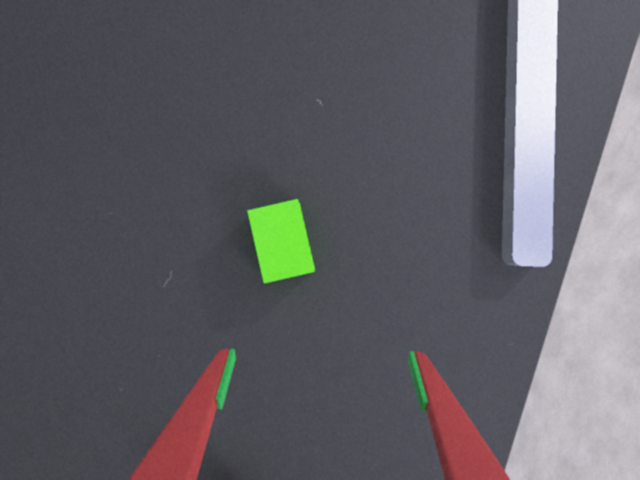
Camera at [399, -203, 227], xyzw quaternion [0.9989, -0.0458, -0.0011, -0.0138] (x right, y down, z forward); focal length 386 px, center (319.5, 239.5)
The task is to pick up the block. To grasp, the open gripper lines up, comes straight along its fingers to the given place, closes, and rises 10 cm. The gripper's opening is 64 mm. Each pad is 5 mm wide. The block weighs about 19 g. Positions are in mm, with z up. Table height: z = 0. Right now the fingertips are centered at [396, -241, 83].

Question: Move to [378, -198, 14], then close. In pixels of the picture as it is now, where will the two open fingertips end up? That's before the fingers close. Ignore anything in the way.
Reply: [225, 244] and [341, 245]

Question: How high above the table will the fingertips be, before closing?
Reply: 14 mm

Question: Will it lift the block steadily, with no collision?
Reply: Yes.

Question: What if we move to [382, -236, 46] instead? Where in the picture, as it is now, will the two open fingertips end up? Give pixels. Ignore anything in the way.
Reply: [223, 325] and [360, 327]

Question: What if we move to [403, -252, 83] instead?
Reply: [256, 381] and [430, 383]

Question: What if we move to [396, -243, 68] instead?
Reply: [245, 349] and [401, 351]

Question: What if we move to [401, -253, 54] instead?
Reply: [264, 362] and [408, 364]

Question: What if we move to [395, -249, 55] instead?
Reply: [248, 354] and [393, 356]

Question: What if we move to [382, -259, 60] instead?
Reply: [219, 383] and [368, 385]

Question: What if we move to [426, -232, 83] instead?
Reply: [315, 321] and [488, 323]
